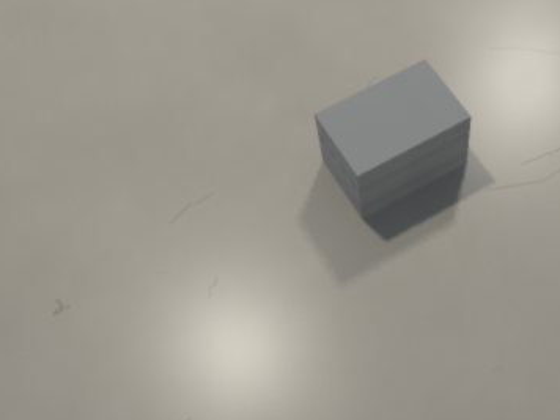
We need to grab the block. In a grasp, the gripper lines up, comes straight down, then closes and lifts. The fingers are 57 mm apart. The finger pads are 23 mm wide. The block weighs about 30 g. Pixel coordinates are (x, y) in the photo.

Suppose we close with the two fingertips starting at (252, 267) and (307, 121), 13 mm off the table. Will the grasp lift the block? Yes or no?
No
